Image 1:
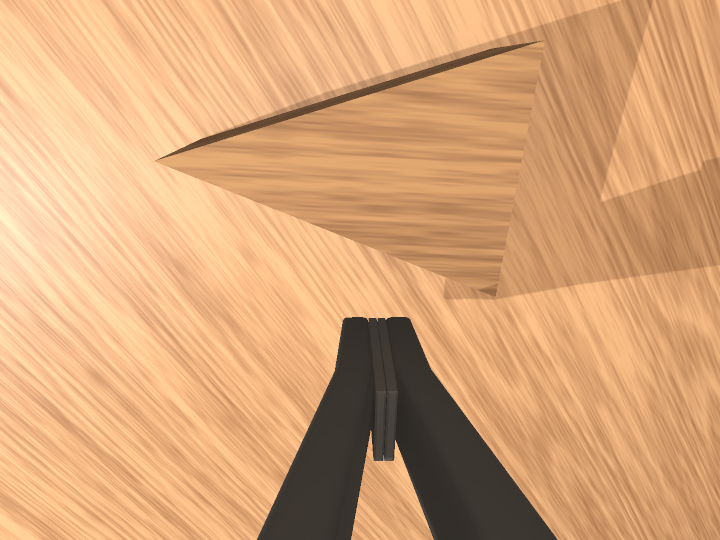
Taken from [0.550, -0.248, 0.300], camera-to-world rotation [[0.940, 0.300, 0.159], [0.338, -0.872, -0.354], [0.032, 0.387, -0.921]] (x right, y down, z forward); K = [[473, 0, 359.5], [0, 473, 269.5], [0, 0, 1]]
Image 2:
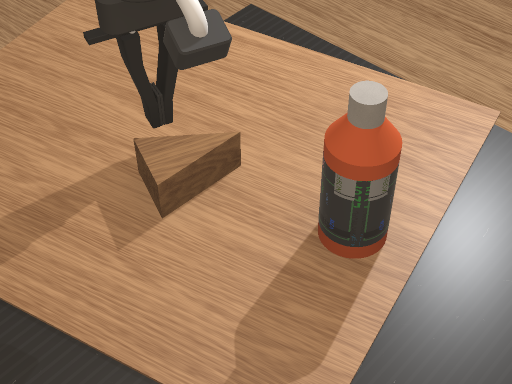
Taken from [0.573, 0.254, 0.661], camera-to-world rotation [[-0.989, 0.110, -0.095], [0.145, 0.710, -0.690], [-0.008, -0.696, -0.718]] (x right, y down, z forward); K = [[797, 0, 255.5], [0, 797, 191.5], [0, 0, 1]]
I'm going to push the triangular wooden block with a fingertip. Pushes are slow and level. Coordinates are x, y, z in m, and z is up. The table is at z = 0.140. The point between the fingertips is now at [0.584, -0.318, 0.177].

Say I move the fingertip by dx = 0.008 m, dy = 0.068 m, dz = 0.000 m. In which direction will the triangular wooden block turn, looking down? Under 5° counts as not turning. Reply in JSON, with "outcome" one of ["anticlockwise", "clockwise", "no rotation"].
{"outcome": "anticlockwise"}
